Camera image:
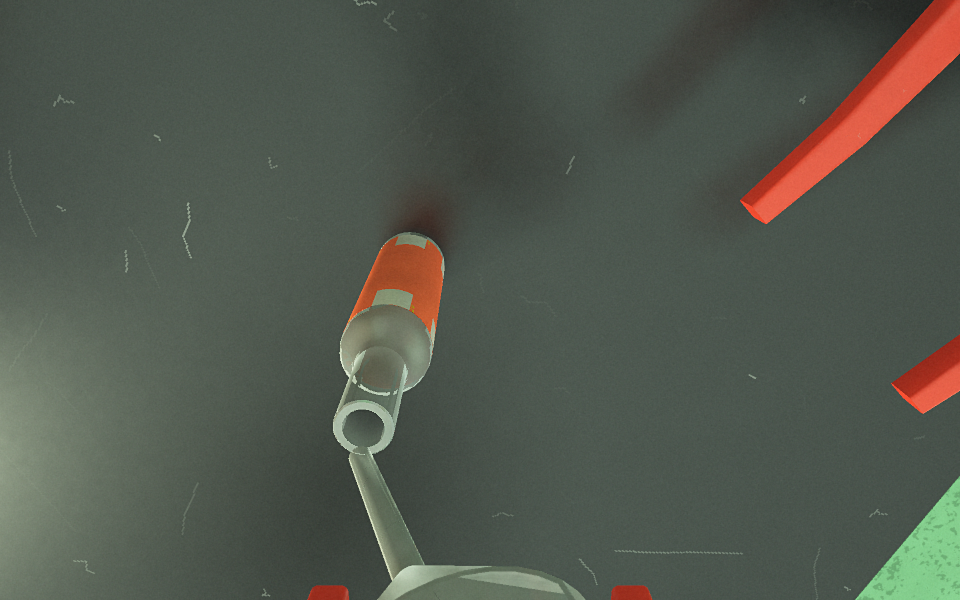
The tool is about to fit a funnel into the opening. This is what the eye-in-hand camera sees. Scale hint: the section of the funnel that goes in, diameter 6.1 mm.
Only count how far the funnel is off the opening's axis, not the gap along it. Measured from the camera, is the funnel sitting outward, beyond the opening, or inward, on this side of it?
Outward
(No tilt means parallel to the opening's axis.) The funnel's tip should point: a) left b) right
b
